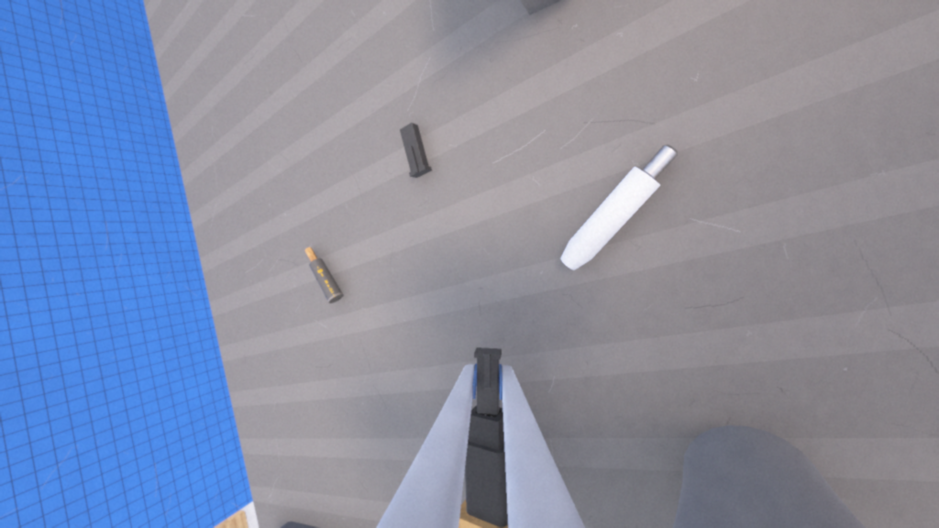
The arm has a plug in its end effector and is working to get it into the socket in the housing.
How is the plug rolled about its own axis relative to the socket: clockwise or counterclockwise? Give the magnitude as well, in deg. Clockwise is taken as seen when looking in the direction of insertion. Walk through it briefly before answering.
Across its tip, its midline runs from x=477, y=410 to x=498, y=411
Matched to the socket, that would run from x=478, y=408 to x=497, y=413
So it's rolled about 19° counterclockwise
So: 19° counterclockwise

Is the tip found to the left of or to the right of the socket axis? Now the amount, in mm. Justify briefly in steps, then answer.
Tip at x=488, y=410, socket at x=488, y=411
Gap along the axis ≈ 0.4 mm
Pushed straight in, it lands at x=488, y=411
Its miss has a component of 0.0 px left
Scale that way ≈ 2.65 px/mm
Offset = 0.0 / 2.65 = 0.0 mm
So: 0.0 mm

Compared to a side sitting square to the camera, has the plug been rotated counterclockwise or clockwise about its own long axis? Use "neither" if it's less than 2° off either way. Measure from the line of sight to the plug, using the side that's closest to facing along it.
clockwise
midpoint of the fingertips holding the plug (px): x=488, y=369
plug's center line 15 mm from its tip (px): x=488, y=372
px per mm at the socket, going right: 2.7
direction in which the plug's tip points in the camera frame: [0.01, 0.99, 0.10]
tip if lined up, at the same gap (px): x=488, y=410
